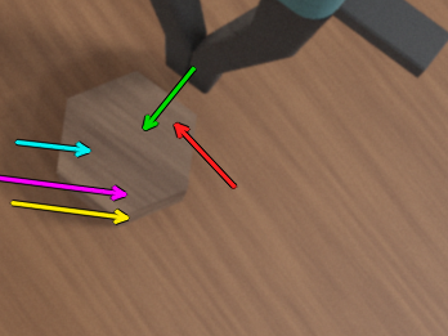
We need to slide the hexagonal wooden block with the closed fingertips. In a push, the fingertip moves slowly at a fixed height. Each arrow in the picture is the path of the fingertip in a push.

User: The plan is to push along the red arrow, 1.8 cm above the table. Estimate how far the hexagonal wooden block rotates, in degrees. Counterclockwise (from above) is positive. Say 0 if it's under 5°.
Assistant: 30
